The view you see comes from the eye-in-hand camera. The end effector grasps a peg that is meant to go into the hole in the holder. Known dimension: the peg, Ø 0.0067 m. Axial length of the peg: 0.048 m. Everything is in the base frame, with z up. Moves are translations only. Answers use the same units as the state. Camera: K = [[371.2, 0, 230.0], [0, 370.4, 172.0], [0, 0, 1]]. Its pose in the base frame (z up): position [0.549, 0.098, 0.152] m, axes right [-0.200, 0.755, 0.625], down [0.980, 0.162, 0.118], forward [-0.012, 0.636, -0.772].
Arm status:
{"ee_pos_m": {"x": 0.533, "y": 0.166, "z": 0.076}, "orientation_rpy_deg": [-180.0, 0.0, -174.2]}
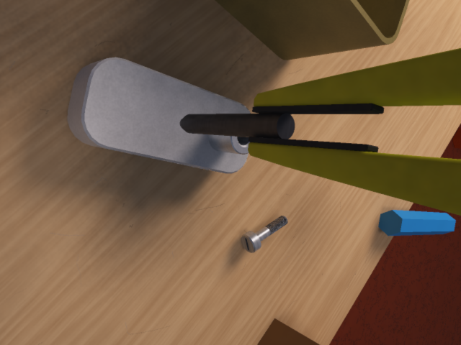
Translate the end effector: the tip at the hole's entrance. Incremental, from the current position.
{"x": -0.002, "y": 0.032, "z": -0.004}
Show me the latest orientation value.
[-180.0, 0.0, -174.2]
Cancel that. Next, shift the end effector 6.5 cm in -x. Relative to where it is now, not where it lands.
{"x": -0.065, "y": 0.000, "z": 0.000}
